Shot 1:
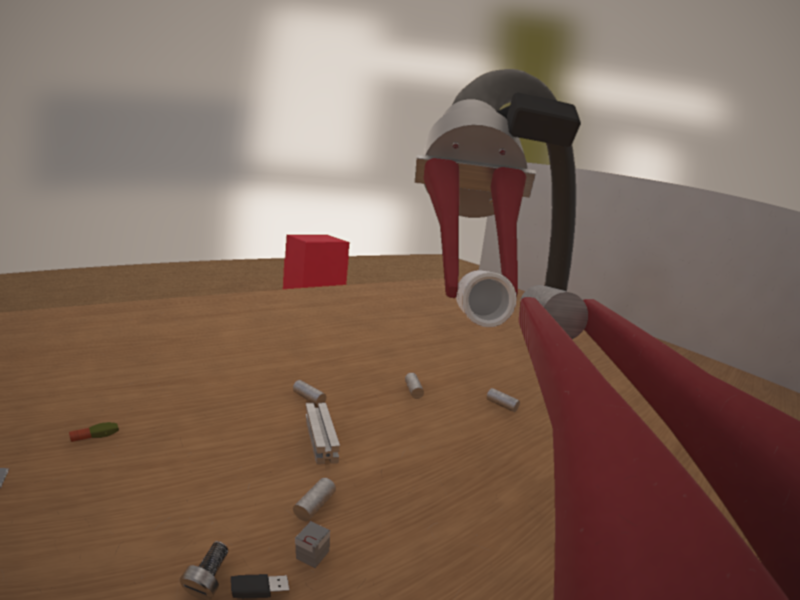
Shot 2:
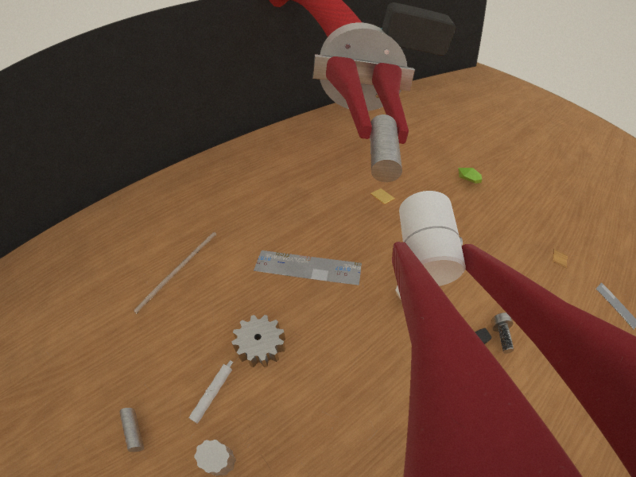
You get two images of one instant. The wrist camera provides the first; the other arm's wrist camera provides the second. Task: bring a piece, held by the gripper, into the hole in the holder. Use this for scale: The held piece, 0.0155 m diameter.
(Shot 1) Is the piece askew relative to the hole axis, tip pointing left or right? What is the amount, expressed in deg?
Right, 3°

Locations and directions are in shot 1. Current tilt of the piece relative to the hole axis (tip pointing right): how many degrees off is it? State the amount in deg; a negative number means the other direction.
+3

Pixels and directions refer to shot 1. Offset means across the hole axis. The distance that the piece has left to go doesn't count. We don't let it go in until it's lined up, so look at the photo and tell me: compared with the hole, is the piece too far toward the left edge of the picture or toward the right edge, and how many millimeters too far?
Toward the right edge, 16.9 mm

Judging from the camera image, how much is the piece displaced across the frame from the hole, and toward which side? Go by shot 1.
16.9 mm toward the right
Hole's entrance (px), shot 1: [489, 299]
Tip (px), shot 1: [538, 304]
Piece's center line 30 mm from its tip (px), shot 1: [558, 313]
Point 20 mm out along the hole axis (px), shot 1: [497, 304]
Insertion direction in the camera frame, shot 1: [0.04, -0.08, 1.00]
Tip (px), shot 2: [386, 171]
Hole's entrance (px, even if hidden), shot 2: [425, 208]
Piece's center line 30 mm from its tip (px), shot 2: [383, 134]
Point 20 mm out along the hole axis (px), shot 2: [418, 177]
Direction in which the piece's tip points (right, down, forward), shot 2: [-0.09, 0.81, -0.58]
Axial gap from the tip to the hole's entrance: 21.1 mm
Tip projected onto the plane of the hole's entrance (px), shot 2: [390, 203]
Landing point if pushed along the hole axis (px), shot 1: [526, 299]

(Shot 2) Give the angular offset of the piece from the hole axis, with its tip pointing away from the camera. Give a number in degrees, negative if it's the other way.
-1
